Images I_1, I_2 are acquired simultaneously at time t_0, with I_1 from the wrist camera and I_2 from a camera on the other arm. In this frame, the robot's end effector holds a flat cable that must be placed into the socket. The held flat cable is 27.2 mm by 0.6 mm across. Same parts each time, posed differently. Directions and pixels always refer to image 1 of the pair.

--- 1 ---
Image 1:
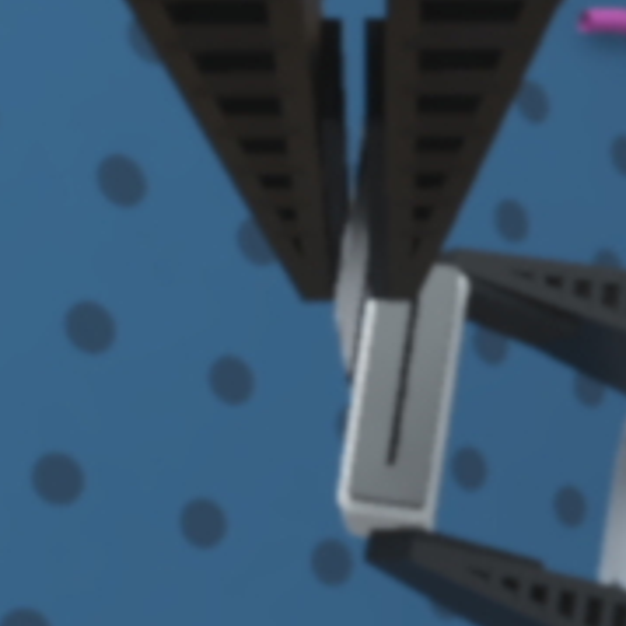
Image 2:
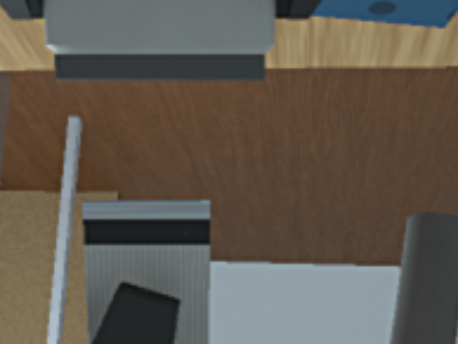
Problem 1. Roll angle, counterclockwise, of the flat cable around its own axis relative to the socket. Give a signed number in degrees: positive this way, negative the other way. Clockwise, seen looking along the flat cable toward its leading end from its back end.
0
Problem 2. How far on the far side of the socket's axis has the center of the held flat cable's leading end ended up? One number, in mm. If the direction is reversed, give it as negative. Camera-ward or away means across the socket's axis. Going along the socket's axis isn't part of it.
4.5
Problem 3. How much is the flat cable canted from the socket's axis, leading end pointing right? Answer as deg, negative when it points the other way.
1
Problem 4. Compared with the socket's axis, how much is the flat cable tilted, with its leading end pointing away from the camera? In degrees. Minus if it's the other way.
0
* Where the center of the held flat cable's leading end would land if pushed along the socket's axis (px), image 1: (369, 355)

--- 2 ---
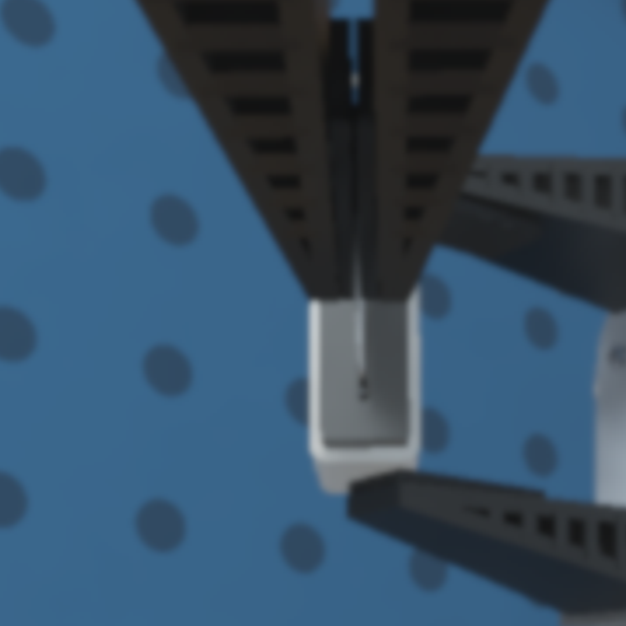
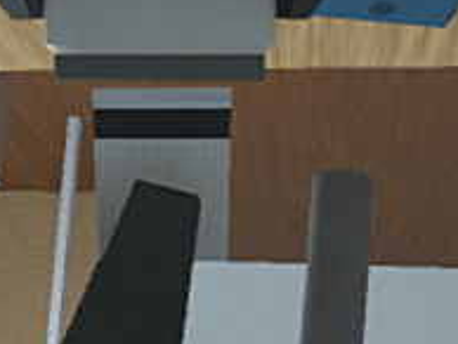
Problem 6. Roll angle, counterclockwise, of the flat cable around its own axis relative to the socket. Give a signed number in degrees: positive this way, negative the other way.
0
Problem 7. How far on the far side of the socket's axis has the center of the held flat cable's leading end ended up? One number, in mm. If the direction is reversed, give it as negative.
-0.2
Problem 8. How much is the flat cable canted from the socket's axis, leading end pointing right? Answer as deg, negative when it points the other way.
0
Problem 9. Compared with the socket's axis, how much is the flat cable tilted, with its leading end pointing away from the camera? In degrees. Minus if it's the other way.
0
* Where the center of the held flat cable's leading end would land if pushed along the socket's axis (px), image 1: (363, 305)

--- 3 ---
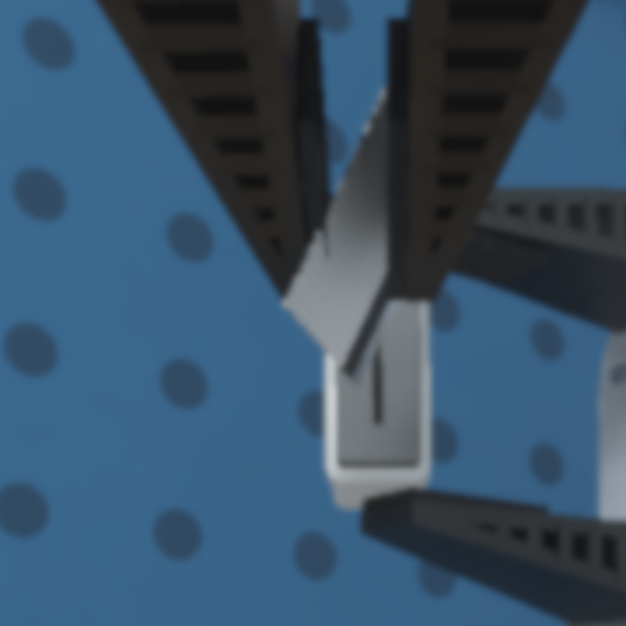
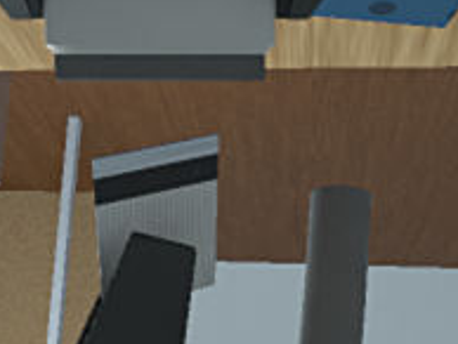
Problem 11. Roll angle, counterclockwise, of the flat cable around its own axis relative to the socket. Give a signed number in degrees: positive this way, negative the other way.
-26
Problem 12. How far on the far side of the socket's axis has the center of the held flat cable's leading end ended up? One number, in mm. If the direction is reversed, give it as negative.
0.8
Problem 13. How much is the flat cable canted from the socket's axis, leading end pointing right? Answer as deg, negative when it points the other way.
12
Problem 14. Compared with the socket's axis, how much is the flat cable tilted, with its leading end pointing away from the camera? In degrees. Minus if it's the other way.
0
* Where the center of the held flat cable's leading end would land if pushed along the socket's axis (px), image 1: (397, 327)
